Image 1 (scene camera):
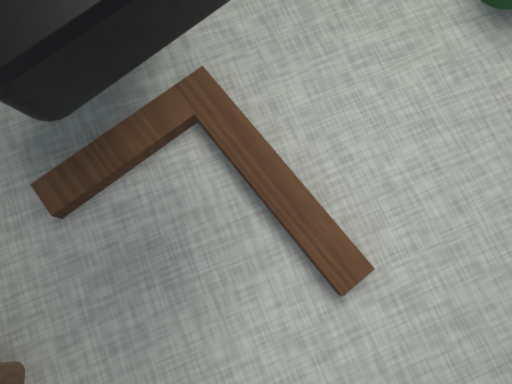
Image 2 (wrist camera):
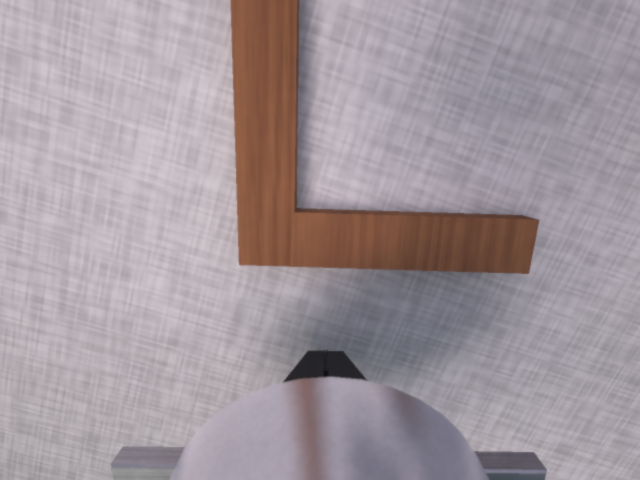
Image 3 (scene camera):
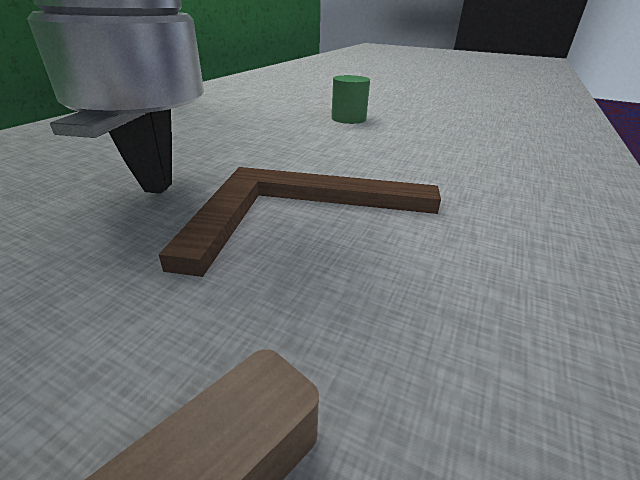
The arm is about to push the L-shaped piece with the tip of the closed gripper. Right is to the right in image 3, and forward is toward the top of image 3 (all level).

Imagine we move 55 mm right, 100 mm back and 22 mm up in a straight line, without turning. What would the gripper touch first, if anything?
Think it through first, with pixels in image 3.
Path of the gripper's tip: (158, 189) to (191, 250)
Height above the table: 4 mm to 27 mm
Nothing is in the way.
Answer: Nothing
